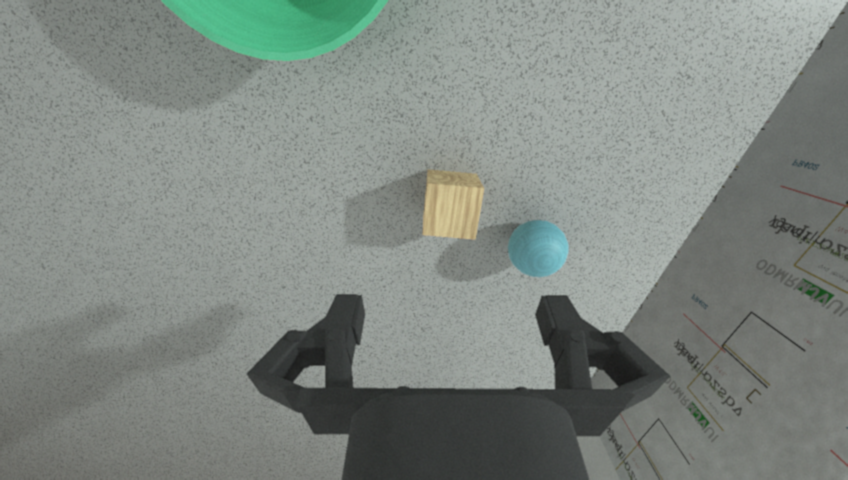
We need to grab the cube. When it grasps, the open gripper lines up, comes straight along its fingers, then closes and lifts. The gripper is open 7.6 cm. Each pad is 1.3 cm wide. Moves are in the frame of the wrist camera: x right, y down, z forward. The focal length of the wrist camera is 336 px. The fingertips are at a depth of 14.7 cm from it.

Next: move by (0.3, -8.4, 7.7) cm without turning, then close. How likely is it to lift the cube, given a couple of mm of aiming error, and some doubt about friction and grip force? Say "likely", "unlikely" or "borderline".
borderline

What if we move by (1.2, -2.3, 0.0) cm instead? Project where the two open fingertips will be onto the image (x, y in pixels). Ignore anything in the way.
(392, 251) and (566, 251)

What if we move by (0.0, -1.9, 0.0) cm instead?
(363, 260) and (537, 260)

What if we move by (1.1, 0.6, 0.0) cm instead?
(389, 317) and (563, 318)

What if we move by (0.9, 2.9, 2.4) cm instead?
(389, 351) and (539, 351)
